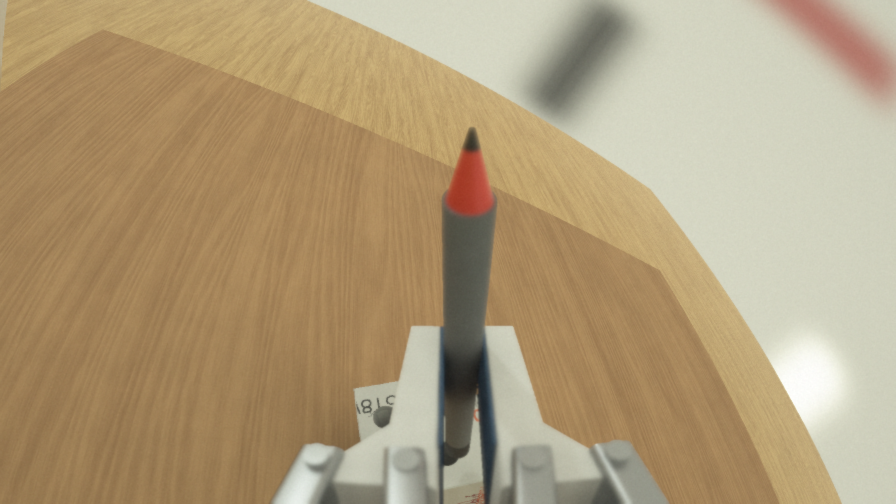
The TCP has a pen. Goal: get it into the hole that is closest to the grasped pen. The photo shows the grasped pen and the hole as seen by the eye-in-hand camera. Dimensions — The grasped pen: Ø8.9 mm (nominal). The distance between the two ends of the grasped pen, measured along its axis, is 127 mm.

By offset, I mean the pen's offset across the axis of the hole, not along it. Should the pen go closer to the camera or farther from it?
Farther
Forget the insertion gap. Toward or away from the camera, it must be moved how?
Away from the camera
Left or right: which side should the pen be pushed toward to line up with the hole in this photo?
left
